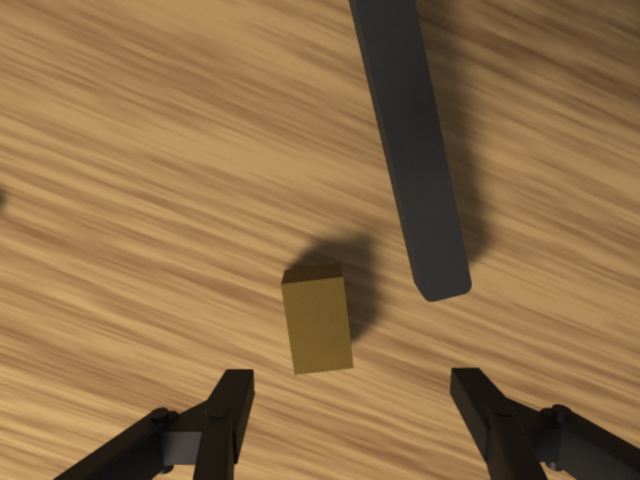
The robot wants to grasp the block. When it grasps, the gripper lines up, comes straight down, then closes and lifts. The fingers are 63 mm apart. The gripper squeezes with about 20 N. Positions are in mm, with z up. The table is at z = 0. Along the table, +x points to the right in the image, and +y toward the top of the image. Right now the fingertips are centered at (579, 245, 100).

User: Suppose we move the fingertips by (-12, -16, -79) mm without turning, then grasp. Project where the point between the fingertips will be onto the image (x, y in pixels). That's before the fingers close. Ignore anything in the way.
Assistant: (316, 324)

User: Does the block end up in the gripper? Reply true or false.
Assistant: true

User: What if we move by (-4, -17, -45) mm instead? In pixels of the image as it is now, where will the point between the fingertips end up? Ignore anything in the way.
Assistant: (334, 359)

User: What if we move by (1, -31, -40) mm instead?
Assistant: (346, 396)

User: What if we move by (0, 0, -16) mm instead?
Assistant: (348, 356)

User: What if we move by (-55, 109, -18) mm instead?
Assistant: (172, 26)
